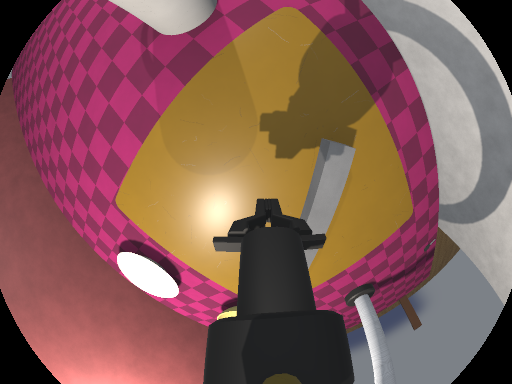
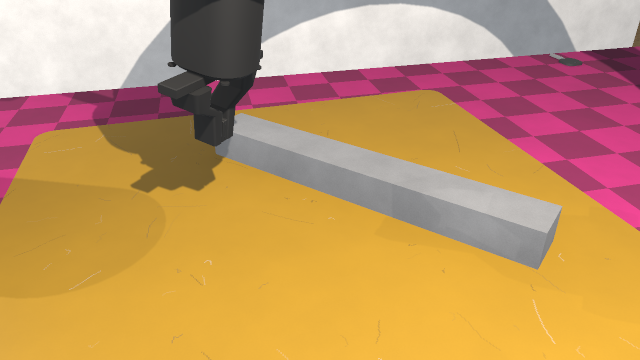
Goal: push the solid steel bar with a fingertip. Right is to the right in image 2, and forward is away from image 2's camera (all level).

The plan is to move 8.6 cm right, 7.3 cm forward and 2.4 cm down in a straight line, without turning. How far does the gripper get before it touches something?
All the way
